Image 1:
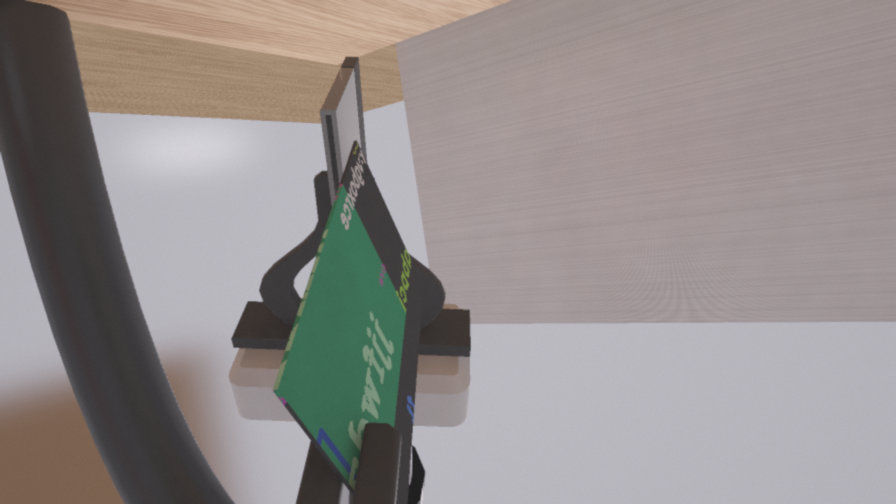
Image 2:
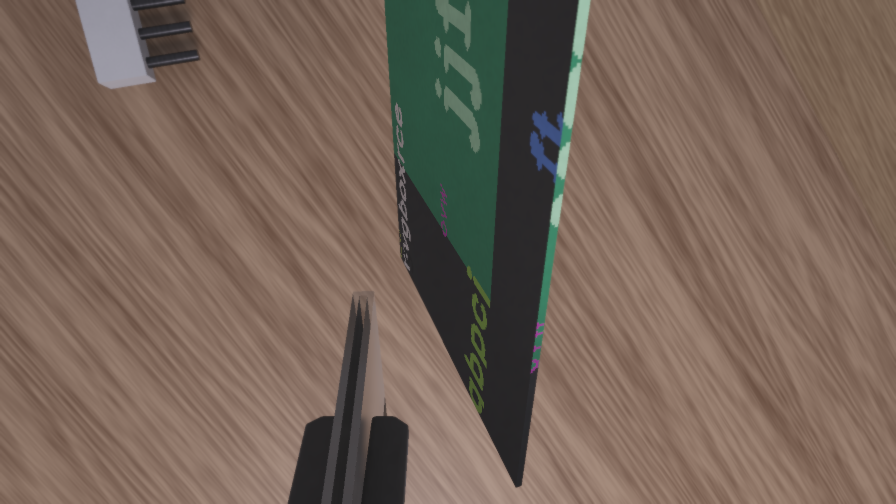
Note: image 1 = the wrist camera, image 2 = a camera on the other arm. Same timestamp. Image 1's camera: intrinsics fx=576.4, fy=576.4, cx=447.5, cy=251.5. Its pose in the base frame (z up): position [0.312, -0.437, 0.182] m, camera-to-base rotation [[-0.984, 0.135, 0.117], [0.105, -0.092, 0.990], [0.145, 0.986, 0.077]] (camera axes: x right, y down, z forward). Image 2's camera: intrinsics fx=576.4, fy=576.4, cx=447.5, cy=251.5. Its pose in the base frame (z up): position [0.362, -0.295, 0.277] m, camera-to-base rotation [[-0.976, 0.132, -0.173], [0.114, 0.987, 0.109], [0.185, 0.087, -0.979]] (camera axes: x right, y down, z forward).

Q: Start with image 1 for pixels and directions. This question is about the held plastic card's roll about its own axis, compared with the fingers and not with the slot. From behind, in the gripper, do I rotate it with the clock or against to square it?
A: with
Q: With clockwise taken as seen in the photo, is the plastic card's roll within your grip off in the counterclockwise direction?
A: Yes
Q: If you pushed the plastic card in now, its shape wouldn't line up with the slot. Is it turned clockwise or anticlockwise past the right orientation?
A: It's turned anticlockwise past it.
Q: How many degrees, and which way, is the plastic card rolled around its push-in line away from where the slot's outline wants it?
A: 19° counterclockwise.
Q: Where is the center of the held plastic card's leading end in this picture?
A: [391, 219]
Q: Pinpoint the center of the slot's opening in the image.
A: [338, 197]
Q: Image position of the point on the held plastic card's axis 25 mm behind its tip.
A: [383, 272]
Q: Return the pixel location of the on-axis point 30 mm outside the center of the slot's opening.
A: [320, 254]
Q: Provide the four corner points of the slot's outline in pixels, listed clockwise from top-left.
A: [325, 117], [331, 117], [348, 264], [343, 264]
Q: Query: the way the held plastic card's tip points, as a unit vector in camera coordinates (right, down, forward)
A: [0.01, -0.60, 0.80]
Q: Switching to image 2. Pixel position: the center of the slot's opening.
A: [350, 396]
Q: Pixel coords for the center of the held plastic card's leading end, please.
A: [448, 348]
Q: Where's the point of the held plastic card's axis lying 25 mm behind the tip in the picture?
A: [448, 228]
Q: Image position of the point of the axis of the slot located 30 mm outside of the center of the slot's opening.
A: [329, 267]
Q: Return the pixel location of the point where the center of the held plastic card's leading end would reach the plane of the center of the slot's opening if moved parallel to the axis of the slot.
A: [448, 394]
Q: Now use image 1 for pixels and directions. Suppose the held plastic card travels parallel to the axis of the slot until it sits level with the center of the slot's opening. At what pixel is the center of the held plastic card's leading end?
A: [395, 198]
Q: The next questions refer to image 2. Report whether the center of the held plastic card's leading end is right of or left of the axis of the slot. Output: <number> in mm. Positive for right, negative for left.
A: 18
